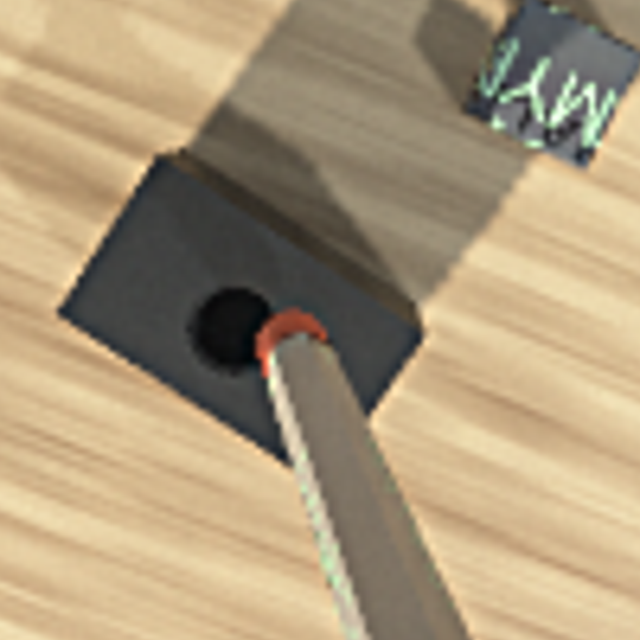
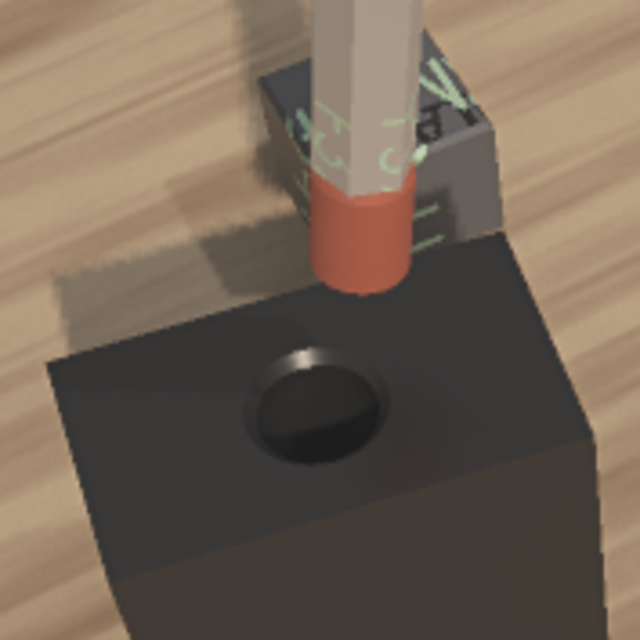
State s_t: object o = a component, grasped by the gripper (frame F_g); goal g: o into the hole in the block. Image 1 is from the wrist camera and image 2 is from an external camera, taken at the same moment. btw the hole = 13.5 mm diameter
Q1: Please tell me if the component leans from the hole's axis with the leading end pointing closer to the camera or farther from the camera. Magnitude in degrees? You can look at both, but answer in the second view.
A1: Closer, 1°
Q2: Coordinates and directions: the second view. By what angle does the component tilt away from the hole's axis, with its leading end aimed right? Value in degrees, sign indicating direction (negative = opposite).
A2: -9
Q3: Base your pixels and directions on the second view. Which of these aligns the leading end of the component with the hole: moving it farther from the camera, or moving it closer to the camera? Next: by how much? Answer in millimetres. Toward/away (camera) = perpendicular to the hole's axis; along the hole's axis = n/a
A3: Closer, 6.2 mm
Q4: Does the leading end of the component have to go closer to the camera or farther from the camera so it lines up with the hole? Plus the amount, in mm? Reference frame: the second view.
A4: Closer, 6.2 mm
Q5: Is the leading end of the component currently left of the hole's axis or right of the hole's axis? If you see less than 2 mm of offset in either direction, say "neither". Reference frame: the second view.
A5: Right
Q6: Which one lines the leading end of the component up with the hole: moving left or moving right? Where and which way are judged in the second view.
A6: Left
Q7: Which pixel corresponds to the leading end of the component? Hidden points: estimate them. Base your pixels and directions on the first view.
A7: [291, 342]
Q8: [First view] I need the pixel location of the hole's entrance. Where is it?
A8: [235, 328]
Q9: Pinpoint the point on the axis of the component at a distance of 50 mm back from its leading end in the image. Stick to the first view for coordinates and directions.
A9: [328, 437]
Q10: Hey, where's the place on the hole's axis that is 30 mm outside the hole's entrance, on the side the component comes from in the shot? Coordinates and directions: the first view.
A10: [220, 357]
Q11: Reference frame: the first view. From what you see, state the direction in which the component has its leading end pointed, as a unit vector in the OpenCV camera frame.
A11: [-0.20, -0.32, 0.93]
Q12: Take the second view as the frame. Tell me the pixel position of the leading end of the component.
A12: [359, 263]
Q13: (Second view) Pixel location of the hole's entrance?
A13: [316, 406]
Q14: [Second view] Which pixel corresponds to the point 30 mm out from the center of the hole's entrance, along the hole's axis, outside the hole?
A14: [272, 215]
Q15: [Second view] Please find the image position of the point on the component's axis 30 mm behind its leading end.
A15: [367, 40]
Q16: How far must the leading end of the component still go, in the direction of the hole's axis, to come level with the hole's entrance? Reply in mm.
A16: 14.1 mm
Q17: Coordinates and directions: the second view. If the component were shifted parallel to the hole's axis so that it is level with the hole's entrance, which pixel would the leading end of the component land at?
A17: [375, 349]
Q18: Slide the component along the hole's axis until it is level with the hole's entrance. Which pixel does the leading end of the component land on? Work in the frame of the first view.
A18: [294, 329]
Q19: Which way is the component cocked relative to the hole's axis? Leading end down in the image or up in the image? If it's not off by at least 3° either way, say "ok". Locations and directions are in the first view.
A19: Up
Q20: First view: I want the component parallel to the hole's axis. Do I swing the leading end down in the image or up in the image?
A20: Down
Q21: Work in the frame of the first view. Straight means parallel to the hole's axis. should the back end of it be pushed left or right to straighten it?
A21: left
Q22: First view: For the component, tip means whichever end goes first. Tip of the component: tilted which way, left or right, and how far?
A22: 7° to the left
